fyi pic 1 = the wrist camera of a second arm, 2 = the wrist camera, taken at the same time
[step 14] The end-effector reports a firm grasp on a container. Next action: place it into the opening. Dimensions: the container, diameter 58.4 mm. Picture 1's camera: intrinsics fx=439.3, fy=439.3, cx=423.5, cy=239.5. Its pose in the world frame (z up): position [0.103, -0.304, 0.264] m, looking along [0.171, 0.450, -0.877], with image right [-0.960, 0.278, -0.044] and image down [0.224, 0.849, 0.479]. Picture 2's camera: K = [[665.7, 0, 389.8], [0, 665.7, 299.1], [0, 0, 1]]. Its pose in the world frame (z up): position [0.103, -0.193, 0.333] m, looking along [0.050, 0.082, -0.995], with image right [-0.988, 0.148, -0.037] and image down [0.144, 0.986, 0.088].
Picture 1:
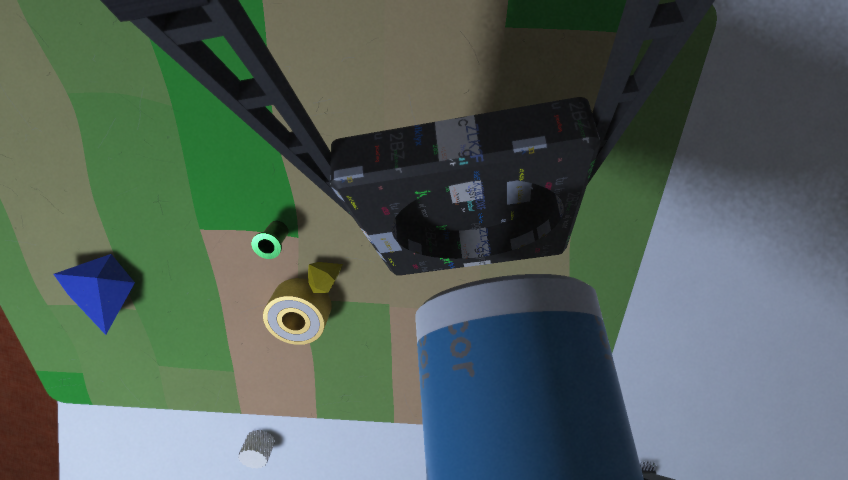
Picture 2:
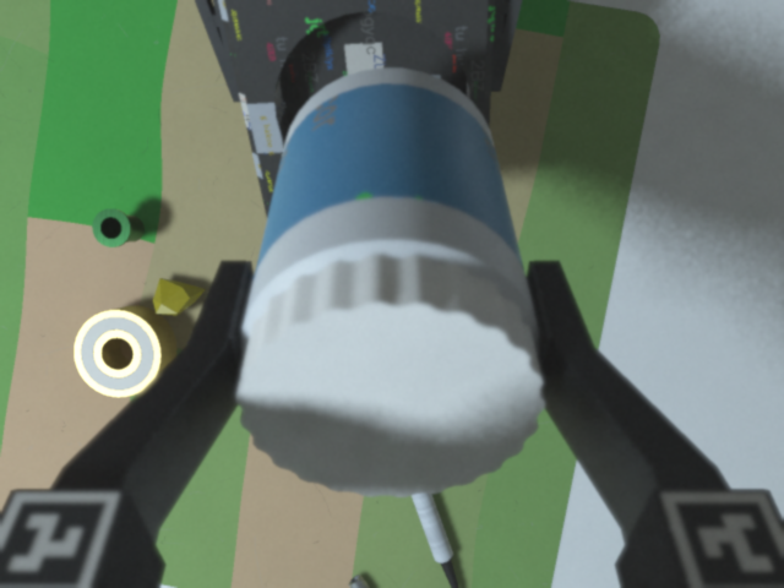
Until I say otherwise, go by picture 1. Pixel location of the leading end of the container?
(502, 303)

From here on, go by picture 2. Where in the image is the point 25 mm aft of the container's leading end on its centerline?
(389, 218)

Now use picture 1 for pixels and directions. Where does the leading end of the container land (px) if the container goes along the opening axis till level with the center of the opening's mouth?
(491, 227)

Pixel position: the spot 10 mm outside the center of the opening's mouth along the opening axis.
(480, 251)

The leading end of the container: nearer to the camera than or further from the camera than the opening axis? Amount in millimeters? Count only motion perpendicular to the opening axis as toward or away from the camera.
3 mm further

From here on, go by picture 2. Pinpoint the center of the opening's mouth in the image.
(372, 112)

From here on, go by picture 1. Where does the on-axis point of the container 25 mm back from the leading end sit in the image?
(515, 381)

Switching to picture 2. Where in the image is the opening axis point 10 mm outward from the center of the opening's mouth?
(372, 127)

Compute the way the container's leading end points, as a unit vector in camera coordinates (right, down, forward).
[0.00, -0.67, 0.74]

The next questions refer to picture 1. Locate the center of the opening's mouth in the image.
(476, 226)

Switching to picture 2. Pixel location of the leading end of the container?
(389, 166)

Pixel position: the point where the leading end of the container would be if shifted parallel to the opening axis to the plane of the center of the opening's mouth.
(389, 119)
